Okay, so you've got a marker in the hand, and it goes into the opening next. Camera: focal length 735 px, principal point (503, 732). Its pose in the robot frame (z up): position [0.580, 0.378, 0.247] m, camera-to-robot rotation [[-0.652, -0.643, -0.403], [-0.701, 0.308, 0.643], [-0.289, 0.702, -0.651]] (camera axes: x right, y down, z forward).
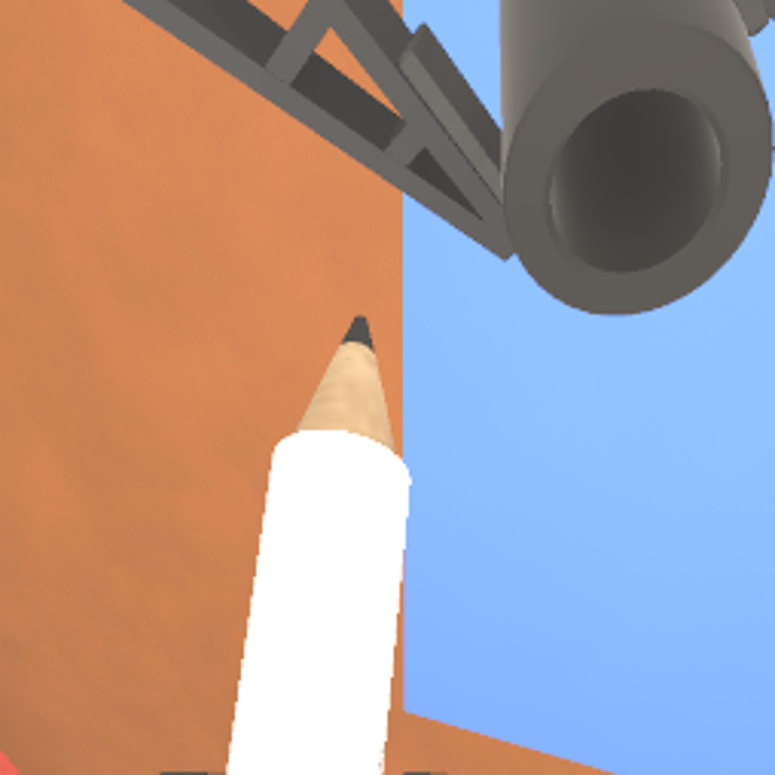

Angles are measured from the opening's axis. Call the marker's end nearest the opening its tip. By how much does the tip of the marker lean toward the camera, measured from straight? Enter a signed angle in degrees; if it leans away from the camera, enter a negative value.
11.1°
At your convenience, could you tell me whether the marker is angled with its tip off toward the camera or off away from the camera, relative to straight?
Toward
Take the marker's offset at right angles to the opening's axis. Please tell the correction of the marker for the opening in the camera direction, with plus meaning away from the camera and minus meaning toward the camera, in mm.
-8 mm
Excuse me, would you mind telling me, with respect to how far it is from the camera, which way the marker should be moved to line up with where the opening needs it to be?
Nearer the camera
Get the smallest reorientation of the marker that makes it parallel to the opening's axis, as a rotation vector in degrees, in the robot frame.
[10, 5, 4]
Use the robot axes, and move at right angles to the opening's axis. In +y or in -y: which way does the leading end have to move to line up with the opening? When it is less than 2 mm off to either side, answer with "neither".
-y
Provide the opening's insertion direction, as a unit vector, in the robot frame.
[0.42, 0.00, -0.91]
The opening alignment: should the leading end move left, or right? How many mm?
Right, 31 mm
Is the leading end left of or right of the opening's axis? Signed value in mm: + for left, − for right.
+31
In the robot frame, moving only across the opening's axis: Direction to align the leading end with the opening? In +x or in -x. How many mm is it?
-x, 15 mm
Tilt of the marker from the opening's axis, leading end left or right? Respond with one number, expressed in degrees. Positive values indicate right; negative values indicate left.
+3.9
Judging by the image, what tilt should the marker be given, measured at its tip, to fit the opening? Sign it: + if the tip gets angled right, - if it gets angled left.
-3.9°
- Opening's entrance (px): (635, 194)
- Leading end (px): (361, 320)
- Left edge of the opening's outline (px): (551, 195)
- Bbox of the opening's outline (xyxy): [551, 94, 721, 276]
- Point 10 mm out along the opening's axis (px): (643, 252)
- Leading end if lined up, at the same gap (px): (642, 243)
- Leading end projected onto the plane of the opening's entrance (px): (365, 272)
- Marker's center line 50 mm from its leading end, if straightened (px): (321, 708)
